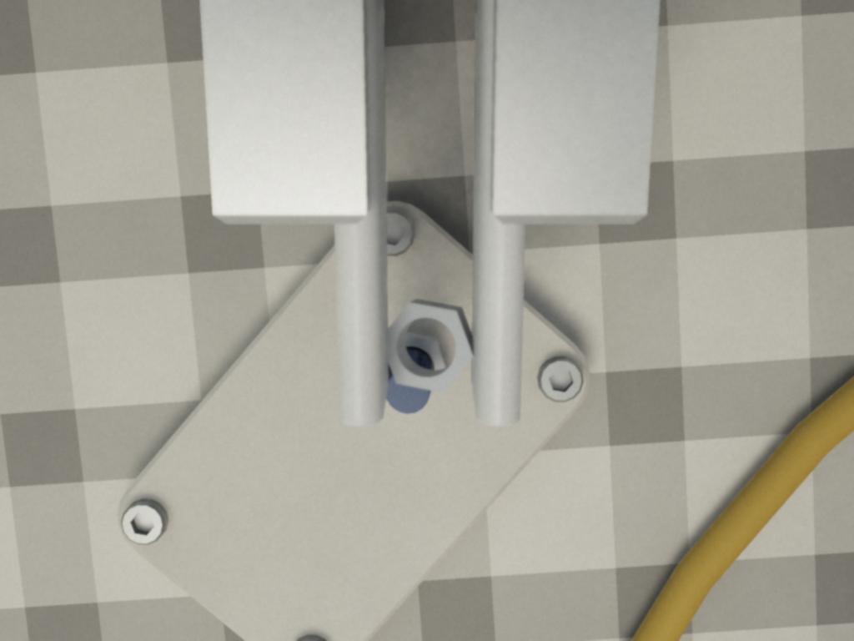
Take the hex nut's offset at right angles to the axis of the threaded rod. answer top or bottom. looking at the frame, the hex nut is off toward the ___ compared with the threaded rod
top
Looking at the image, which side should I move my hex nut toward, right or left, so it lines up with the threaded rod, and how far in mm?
Left, 3.3 mm
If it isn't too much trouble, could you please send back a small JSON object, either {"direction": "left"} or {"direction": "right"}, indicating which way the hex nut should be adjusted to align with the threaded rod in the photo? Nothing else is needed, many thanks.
{"direction": "left"}
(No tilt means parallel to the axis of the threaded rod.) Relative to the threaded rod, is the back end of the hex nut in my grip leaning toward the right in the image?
No
